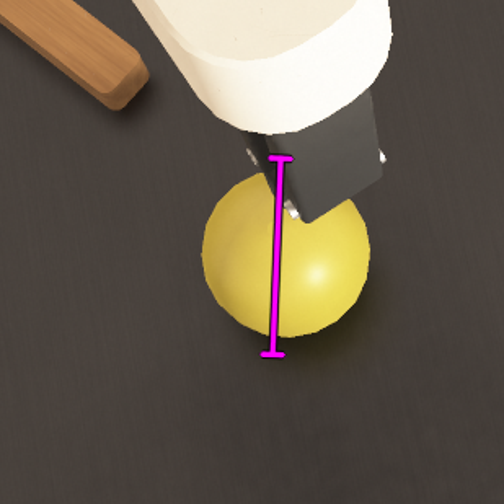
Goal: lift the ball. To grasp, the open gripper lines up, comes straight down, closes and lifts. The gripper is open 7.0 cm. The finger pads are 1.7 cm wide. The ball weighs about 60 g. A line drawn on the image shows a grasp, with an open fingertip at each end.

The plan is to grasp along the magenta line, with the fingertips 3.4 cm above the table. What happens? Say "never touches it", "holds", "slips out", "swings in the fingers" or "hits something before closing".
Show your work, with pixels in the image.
Open fingertips: [272, 354] and [280, 158]
Way in: clear.
The fingers overlap it by 2.4 cm from their tips.
Width at the pads: 5.6 cm
Once gripped, the pads press on it about 10° from head-on.
Weight: about 60 g
Center of mass: [286, 253], 0.3 cm horizontally from the middle of where it's gripped
The pads can hold that.
Answer: holds
